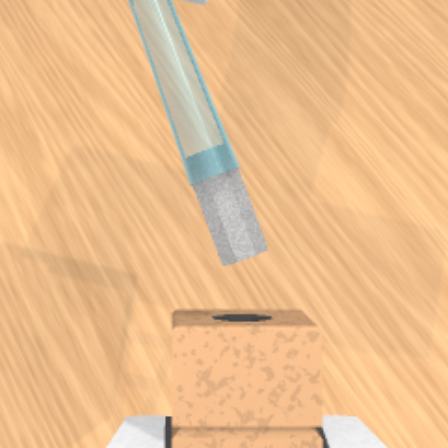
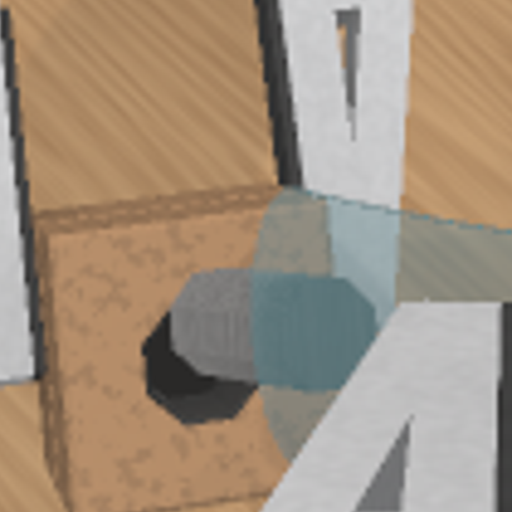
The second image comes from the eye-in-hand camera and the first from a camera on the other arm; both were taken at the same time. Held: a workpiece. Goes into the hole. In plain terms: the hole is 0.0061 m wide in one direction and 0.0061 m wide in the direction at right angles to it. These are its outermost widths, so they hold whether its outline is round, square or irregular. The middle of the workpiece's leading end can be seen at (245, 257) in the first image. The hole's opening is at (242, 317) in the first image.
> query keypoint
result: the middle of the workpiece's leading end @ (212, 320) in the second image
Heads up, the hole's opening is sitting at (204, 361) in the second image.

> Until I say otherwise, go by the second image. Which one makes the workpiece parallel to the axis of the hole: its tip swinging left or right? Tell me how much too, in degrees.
20° right
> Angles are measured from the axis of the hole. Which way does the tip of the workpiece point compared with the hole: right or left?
Left
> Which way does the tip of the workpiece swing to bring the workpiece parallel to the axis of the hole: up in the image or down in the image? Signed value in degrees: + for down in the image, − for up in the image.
-1
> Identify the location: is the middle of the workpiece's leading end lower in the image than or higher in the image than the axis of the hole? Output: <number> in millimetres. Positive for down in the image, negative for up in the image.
-3.0
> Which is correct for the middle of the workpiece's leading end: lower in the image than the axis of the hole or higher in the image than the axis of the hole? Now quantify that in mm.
3.0 mm higher
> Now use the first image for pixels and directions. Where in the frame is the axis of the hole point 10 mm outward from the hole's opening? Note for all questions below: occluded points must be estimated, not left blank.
(242, 229)
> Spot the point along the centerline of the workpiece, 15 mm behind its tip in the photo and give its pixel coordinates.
(198, 130)
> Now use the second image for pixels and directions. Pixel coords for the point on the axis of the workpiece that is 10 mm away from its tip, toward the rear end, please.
(305, 331)
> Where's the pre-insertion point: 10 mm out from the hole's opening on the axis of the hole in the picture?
(228, 382)
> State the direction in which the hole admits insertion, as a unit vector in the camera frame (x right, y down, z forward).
[-0.23, 0.13, 0.96]
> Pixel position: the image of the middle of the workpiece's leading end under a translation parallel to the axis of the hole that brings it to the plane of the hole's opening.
(196, 307)
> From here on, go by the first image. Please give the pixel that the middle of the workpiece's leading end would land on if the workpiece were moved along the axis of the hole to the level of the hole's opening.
(245, 321)
